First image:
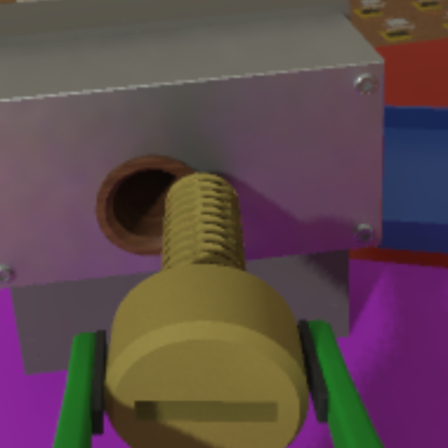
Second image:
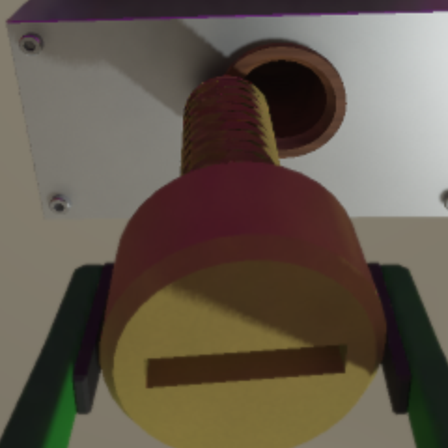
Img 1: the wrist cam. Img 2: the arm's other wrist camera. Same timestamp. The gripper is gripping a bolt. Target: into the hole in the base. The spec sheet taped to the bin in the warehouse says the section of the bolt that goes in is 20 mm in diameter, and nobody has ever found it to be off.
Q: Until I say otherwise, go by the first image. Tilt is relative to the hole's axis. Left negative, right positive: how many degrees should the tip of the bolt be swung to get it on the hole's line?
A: -7°
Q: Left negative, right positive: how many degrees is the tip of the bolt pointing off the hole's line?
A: 7°
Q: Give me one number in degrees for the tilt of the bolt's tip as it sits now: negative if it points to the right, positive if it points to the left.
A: -7°
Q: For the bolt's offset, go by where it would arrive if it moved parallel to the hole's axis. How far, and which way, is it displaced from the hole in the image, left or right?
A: 13 mm right
